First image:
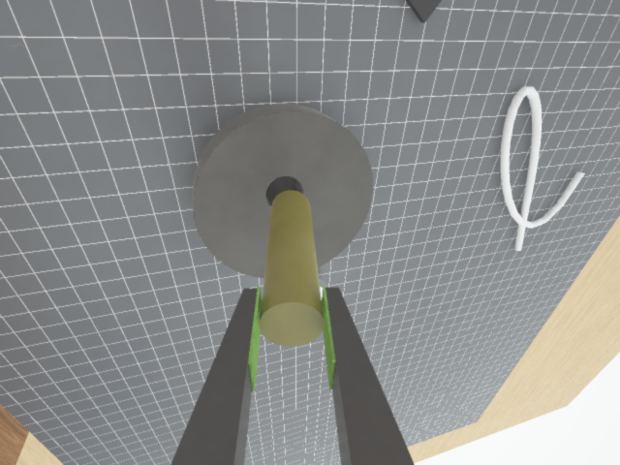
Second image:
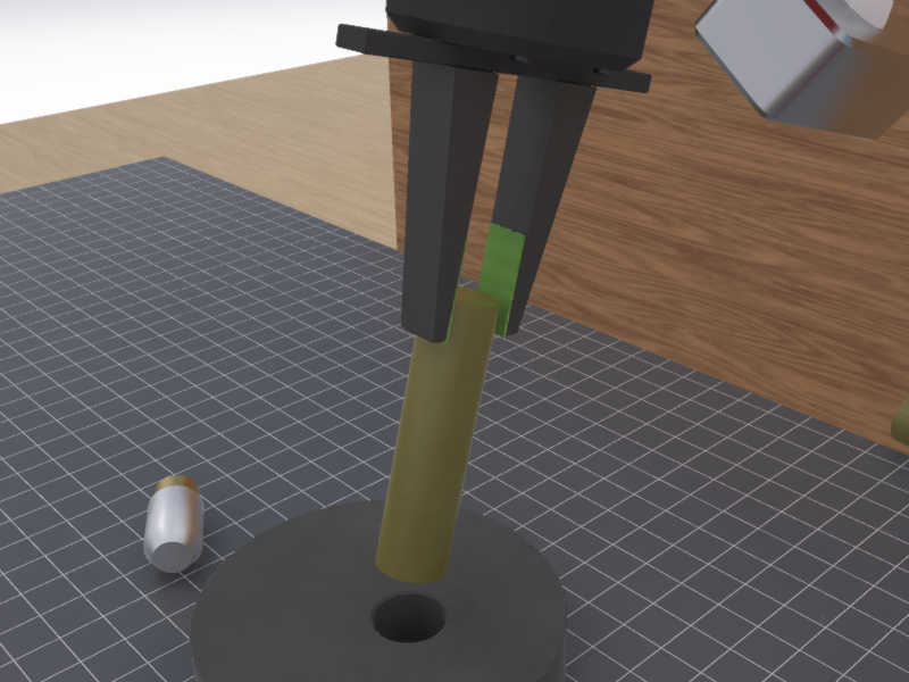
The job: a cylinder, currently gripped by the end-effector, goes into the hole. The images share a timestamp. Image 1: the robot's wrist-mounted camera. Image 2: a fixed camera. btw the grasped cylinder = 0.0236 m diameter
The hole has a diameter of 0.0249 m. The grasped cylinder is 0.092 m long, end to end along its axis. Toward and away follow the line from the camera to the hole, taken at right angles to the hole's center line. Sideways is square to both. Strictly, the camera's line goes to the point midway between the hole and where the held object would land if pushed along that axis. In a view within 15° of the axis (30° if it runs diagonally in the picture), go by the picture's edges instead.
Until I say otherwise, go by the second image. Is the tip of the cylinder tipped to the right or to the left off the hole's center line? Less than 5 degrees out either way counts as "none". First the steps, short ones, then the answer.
Tip at [410, 564]
50 mm back along its center line: [437, 423]
If it were straight, that would be at [404, 432]
The difference has a component of 33.5 px to the right
At about 3.23 px/mm, that's 33.5 / 3.23 = 10.4 mm
Its tail end leans asin(10.4 / 50) = 12° that way, so its tip points to the left
So: Left
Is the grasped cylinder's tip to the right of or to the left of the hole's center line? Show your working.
Tip at [410, 564], hole at [409, 615]
Gap along the axis ≈ 20.9 mm
Pushed straight in, it lands at [413, 615]
Its miss has a component of 3.6 px to the right
Scale that way ≈ 2.99 px/mm
Offset = 3.6 / 2.99 = 1.2 mm
So: Right
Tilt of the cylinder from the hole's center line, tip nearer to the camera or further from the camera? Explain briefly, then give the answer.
If it were straight, the cylinder would be seen about 53° from end-on
It's seen about 62° from end-on
Its tail end leans 62 - 53 = 9° further from the camera, so its tip points nearer to the camera
So: Nearer
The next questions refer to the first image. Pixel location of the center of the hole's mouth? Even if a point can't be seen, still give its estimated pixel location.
[284, 194]
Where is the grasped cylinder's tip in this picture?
[291, 207]
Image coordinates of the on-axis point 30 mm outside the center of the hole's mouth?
[296, 215]
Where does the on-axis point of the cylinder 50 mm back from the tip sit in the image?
[291, 256]
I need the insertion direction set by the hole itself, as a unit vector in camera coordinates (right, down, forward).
[-0.28, -0.55, 0.79]
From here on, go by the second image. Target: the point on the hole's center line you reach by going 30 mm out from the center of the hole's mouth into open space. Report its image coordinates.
[406, 542]
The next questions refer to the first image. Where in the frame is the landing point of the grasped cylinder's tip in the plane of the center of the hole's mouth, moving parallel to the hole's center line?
[283, 193]
